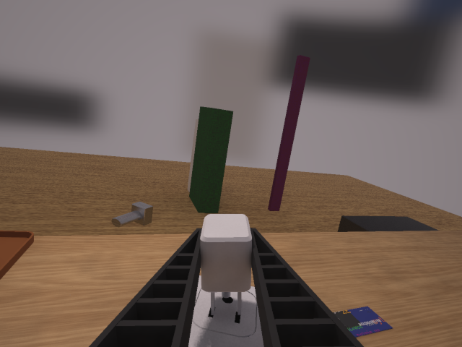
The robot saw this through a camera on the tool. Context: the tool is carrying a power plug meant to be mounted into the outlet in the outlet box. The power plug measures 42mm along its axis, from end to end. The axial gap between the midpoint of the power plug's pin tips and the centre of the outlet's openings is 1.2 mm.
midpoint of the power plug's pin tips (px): (226, 303)
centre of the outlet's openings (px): (226, 307)
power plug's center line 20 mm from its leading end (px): (226, 267)
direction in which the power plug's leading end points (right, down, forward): [0.00, 0.97, 0.22]
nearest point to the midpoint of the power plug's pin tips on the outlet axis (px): (226, 305)
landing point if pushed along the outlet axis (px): (225, 305)
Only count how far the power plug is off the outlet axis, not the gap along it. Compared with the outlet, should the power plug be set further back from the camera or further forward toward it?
Further forward
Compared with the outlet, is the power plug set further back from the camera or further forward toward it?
Further back
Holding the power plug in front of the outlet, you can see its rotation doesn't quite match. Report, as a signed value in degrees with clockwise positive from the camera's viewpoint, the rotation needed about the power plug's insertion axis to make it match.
+8 degrees
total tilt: 8 deg
